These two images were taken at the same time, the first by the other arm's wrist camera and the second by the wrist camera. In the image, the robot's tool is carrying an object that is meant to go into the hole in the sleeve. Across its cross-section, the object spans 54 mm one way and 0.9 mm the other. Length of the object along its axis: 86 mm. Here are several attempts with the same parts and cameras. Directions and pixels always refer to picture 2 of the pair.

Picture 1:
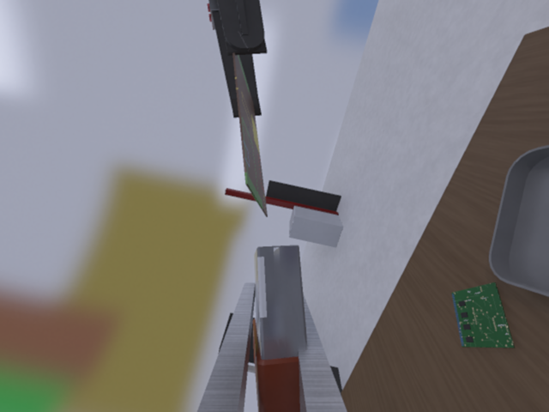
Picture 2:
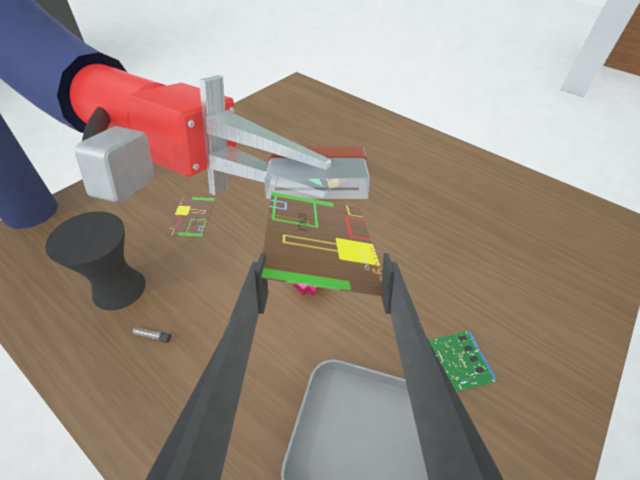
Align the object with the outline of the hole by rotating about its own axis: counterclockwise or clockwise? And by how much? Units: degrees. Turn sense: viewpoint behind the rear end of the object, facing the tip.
13.2 degrees counterclockwise
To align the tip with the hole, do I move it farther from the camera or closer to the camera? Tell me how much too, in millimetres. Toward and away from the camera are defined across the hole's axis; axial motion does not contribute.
4.3 mm farther
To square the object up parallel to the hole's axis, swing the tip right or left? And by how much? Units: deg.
3.6 degrees right
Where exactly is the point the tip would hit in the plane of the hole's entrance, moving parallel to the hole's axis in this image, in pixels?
[317, 182]

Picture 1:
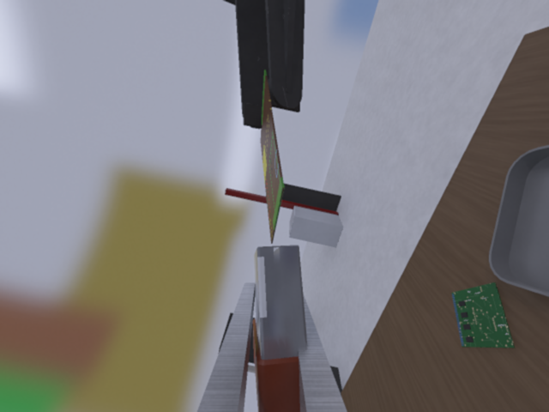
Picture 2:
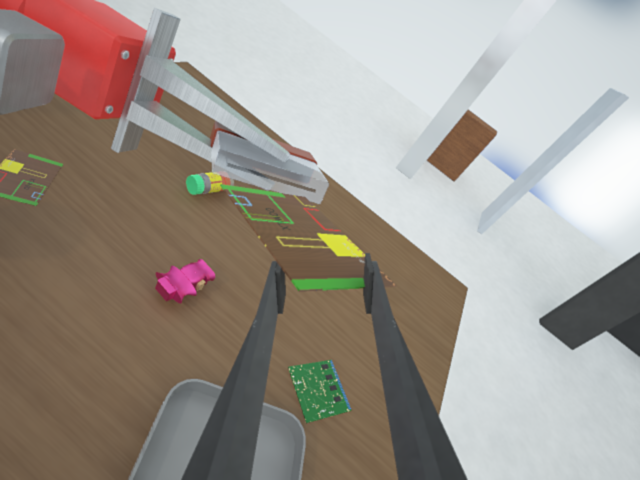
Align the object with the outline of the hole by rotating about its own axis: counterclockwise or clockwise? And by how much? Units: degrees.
0.6 degrees clockwise
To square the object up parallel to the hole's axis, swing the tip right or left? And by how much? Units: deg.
14.3 degrees right
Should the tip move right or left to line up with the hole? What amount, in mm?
6.6 mm right
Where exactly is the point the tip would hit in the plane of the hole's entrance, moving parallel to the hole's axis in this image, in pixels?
[262, 181]

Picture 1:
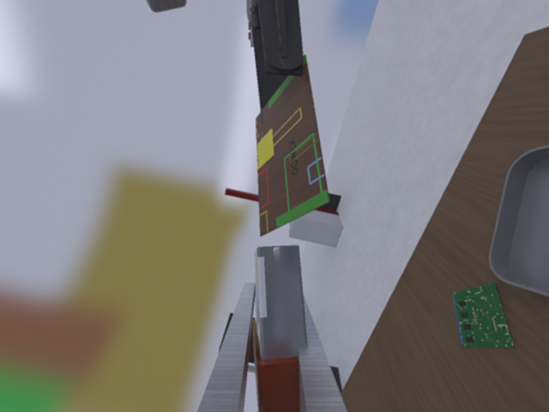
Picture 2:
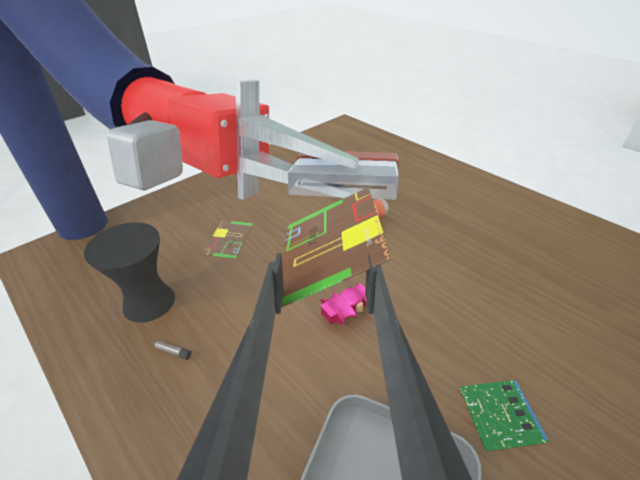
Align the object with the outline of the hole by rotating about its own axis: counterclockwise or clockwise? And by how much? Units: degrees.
27.6 degrees clockwise
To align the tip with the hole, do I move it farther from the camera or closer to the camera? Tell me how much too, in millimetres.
10.9 mm closer
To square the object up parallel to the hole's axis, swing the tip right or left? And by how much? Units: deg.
7.5 degrees right
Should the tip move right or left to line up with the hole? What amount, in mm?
4.0 mm right
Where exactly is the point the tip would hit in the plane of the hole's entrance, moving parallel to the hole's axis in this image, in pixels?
[330, 199]

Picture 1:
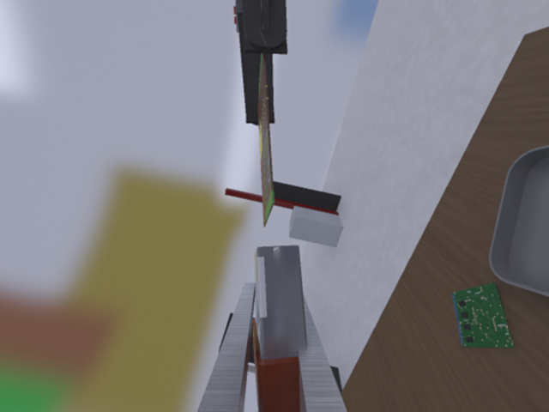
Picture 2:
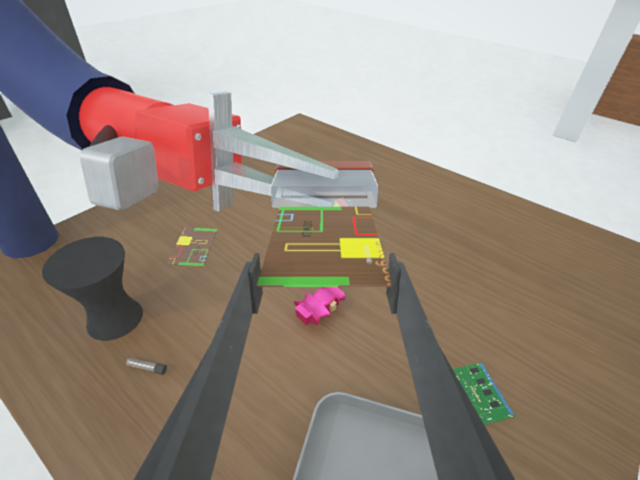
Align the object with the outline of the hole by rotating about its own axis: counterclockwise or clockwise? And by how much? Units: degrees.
0.0 degrees
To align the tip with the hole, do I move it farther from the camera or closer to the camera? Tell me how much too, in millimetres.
0.0 mm
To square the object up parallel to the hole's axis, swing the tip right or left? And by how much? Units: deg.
0.0 degrees
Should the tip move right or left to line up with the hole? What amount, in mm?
0.0 mm
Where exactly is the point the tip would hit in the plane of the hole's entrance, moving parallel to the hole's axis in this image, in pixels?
[324, 196]
